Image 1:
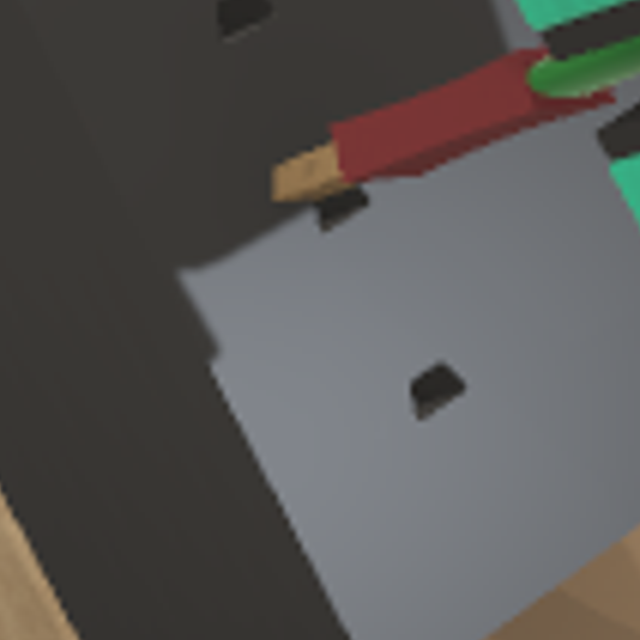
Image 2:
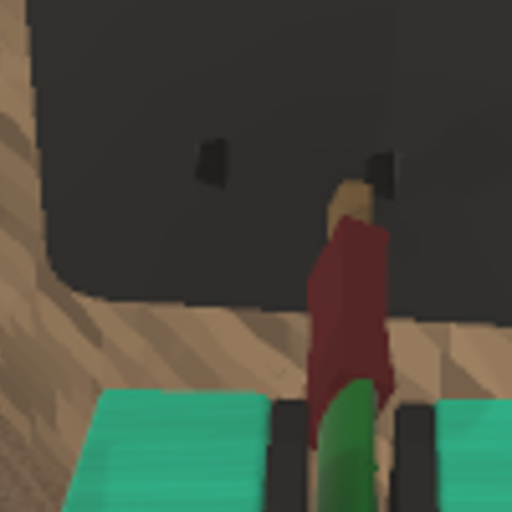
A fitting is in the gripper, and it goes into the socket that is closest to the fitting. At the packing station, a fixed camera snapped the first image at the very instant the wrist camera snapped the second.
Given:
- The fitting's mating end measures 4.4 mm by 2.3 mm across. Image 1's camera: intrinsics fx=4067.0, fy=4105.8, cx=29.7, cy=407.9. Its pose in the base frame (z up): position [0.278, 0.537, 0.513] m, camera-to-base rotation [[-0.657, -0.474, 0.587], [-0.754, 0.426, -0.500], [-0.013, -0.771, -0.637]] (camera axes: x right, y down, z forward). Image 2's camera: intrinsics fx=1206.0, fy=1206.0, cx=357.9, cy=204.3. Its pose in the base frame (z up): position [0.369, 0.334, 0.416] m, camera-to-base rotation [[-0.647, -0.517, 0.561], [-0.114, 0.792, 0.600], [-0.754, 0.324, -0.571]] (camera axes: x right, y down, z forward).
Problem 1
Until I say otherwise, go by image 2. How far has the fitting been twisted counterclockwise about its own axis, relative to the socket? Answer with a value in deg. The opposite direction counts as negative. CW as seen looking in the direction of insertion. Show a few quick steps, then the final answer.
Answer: Across its tip, its midline runs from (334, 195) to (361, 206)
Matched to the socket, that would run from (333, 200) to (362, 202)
So it's rolled about 19° clockwise
Answer: -19
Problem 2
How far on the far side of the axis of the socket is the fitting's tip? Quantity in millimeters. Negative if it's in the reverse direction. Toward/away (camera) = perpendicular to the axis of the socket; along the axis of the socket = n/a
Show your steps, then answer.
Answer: Image 2: tip at (347, 201), socket at (382, 175)
Image 1: tip at (296, 181), socket at (338, 201)
Let g be the gap along the axis, d the offset away from image 2's camera, and s the offset to the right in image 2
s ≈ -2.7 mm
In image 2 it looks 2.0 mm out along the axis: 0.55 g + 0.83 d + 0.02 s = 2.0
In image 1 it looks -2.1 mm out along the axis: 0.61 g - 0.77 d + 0.2 s = -2.1
Solving: g = 0.3 mm, d = 2.3 mm
Answer: 2.3
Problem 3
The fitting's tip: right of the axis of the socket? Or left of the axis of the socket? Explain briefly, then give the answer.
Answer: Tip at (347, 201), socket at (382, 175)
Gap along the axis ≈ 0.3 mm
Pushed straight in, it lands at (347, 199)
Its miss has a component of 34.5 px left
Scale that way ≈ 12.79 px/mm
Offset = 34.5 / 12.79 = 2.7 mm
Answer: Left
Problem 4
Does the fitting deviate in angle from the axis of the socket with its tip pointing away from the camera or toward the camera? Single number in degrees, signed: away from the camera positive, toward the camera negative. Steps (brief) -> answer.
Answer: If it were straight, the fitting would be seen about 35° from end-on
It's seen about 31° from end-on
Its back end leans 35 - 31 = 4° toward the camera, so its tip points away from the camera
Answer: 4
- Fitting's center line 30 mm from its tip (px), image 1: (622, 54)
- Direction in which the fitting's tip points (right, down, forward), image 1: [-0.56, 0.19, 0.80]
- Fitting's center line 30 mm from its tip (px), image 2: (345, 470)
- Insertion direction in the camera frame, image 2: [0.00, -0.57, 0.82]
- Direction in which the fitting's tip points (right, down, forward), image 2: [0.00, -0.52, 0.86]
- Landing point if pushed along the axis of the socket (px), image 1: (293, 182)
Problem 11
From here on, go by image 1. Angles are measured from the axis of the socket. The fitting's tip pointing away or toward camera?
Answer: toward
